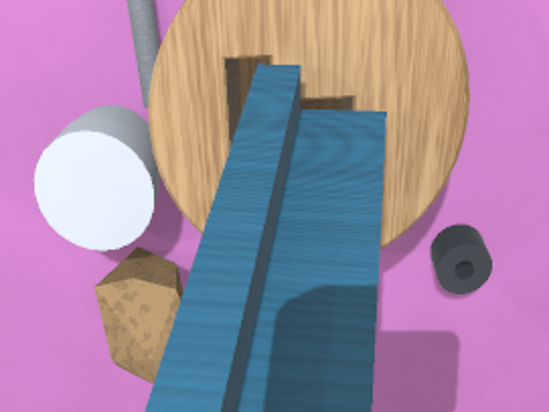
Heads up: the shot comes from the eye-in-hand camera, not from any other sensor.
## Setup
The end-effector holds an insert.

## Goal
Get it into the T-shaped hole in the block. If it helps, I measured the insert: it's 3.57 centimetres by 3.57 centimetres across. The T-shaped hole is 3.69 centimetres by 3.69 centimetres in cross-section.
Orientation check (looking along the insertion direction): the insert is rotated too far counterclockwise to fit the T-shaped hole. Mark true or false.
False

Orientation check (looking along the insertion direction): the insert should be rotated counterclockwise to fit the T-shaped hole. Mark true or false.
True

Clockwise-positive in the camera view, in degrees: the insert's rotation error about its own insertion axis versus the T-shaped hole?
1.8°

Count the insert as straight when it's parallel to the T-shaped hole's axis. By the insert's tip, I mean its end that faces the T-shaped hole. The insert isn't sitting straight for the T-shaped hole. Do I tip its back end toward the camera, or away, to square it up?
Toward

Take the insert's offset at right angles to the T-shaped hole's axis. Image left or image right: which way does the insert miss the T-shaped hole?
Image right

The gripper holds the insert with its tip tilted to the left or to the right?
The tip is tilted to the right.

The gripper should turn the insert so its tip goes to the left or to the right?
So the tip goes to the left.
